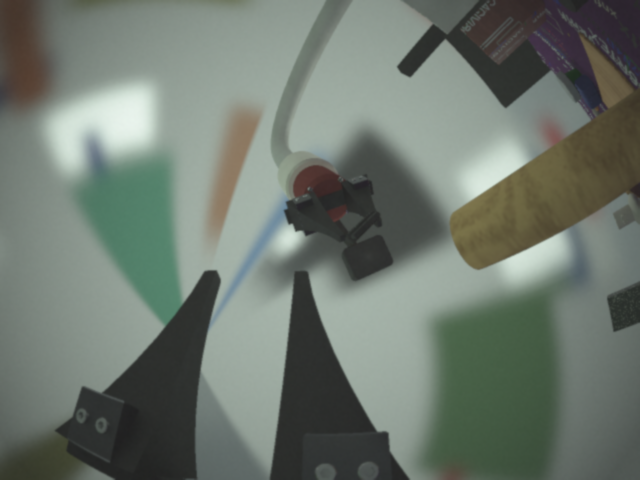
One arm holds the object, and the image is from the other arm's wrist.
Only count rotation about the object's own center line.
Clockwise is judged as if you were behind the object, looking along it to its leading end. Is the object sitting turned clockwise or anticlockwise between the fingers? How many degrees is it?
clockwise, 22°
